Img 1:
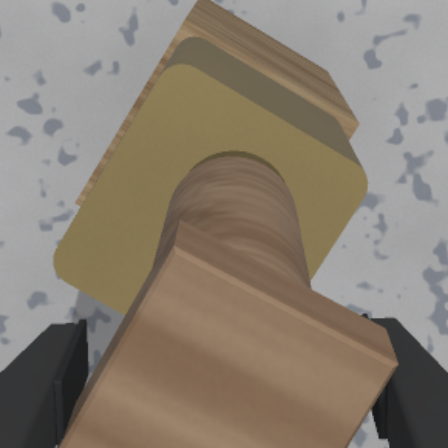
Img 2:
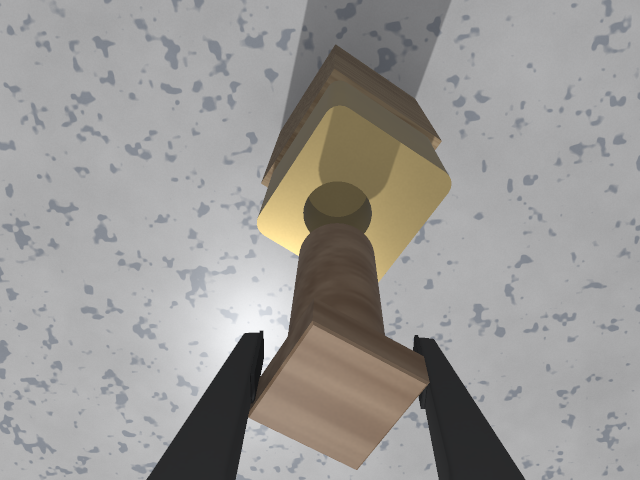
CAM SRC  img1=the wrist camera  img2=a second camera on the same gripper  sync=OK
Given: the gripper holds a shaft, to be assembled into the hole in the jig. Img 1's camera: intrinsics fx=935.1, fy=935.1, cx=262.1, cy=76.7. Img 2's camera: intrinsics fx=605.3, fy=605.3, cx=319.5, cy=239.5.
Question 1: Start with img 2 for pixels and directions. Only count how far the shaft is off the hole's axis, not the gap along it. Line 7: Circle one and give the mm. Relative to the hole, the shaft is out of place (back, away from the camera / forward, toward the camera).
Back, away from the camera, 4.8 mm
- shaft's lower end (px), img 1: x=232, y=219
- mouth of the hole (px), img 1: x=233, y=206
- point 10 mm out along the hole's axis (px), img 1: x=233, y=221
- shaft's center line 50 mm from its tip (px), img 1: x=227, y=344
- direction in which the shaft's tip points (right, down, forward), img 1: [-0.02, -0.15, 0.99]
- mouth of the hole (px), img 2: x=337, y=214
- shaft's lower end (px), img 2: x=336, y=258
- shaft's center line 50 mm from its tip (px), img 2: x=336, y=353
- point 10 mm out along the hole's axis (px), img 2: x=337, y=225
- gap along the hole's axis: 24.2 mm
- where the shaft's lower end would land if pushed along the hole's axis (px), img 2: x=336, y=227
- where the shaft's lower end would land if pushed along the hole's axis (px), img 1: x=233, y=183

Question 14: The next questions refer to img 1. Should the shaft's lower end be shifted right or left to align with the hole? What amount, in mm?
right, 0.2 mm
